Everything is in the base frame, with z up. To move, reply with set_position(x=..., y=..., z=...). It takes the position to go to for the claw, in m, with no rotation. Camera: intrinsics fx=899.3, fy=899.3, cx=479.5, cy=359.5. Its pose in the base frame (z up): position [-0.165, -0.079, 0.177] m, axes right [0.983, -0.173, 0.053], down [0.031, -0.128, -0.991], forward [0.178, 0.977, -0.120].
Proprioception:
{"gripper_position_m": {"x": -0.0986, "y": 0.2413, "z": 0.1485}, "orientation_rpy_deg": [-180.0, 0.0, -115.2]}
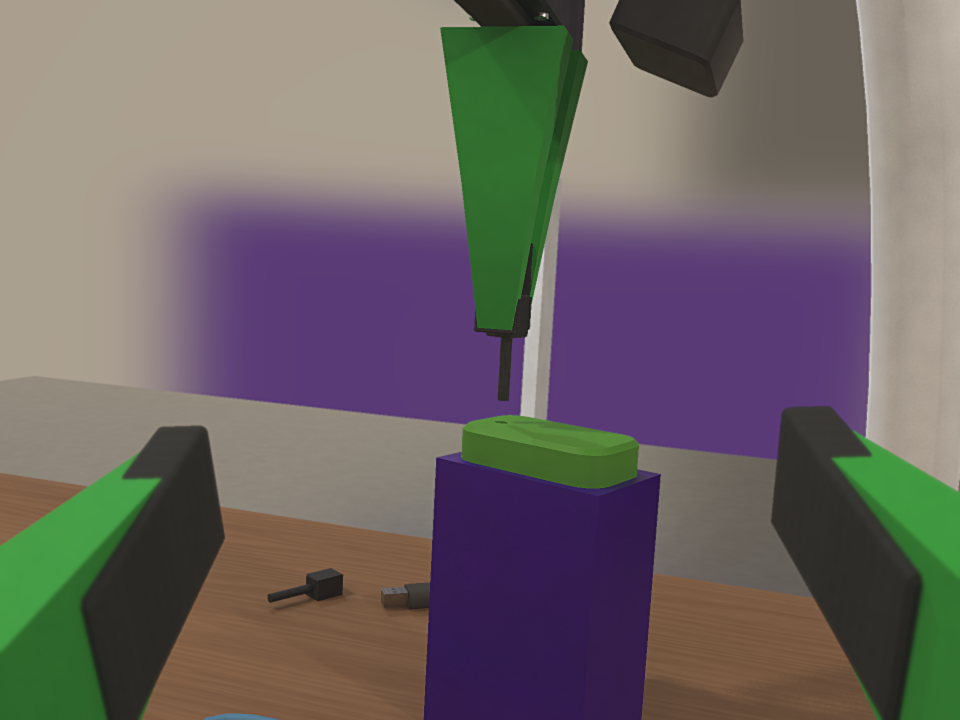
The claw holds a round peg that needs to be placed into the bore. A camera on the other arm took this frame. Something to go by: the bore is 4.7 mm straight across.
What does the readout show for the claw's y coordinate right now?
0.2413
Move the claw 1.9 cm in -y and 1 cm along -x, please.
set_position(x=-0.1086, y=0.2223, z=0.1485)
